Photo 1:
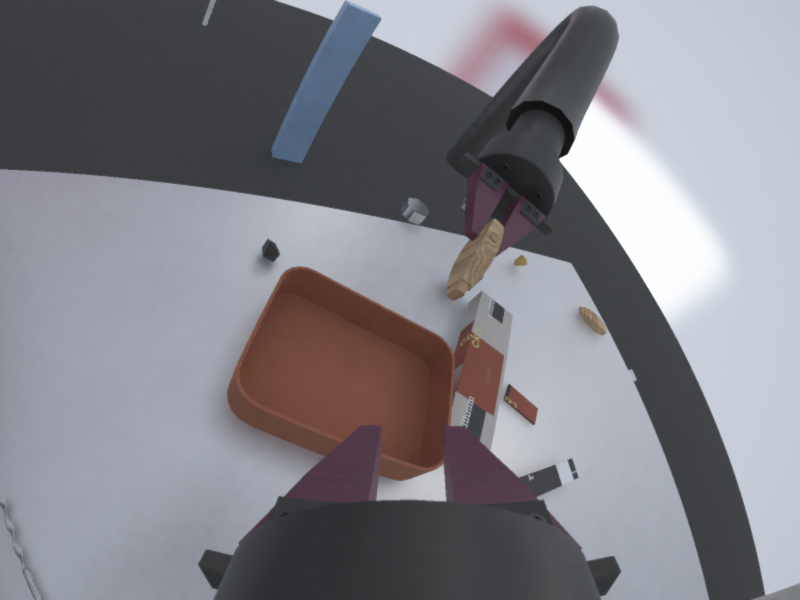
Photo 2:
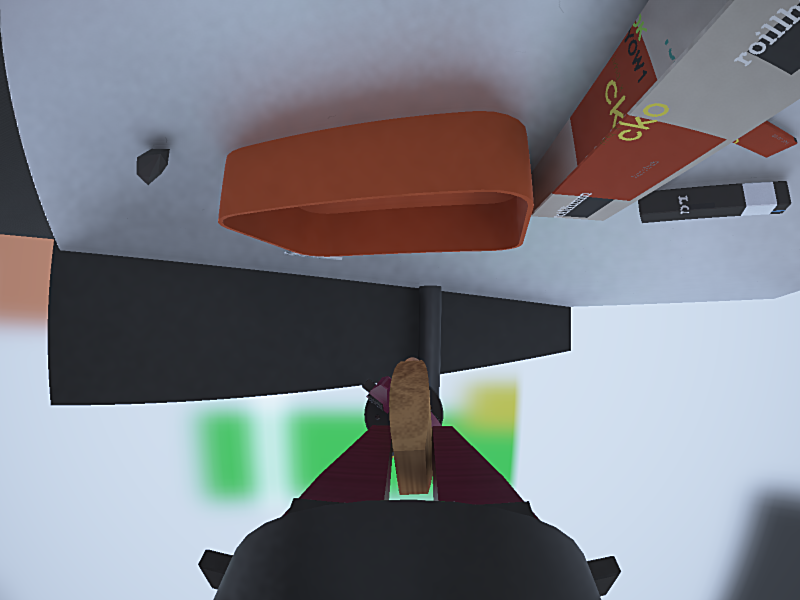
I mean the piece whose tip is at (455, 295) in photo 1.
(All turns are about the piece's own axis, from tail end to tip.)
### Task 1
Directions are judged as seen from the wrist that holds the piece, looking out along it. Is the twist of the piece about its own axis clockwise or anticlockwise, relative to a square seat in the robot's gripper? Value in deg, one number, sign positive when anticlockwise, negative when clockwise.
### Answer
+5
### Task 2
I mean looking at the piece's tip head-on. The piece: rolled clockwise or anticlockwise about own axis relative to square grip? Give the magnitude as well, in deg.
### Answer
5 deg clockwise
